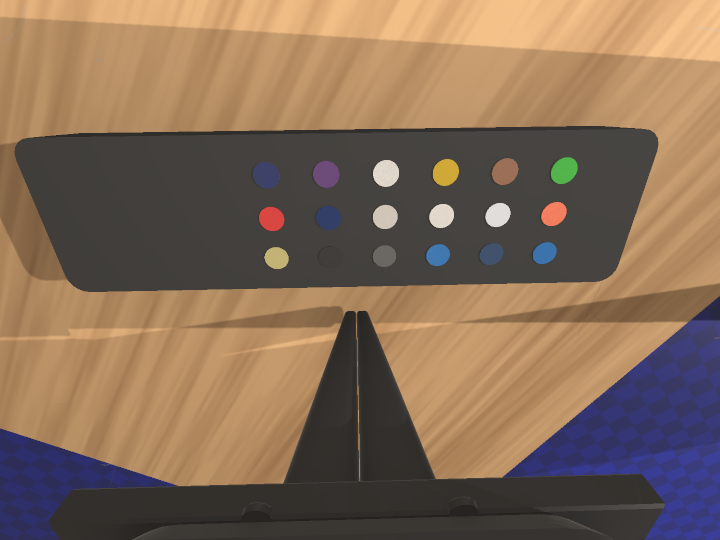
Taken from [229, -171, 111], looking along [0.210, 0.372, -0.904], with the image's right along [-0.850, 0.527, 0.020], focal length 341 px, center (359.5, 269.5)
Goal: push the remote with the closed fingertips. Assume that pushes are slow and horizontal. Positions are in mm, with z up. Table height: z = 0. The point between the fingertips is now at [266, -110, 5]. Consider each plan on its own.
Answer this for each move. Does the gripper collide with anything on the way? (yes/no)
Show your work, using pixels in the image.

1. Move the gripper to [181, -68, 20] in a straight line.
Path of the gripper's tip: [356, 322] to [648, 321]
Height above the table: 5 mm to 20 mm
Nothing is in the way.
Answer: no

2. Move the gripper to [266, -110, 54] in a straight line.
Path of the gripper's tip: [356, 322] to [358, 436]
Height above the table: 5 mm to 54 mm
Nothing is in the way.
Answer: no

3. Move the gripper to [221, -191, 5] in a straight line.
Path of the gripper's tip: [356, 322] to [335, 16]
Height above the table: 5 mm to 5 mm
After 16 mm, a finger hits the remote at [339, 286].
Answer: yes
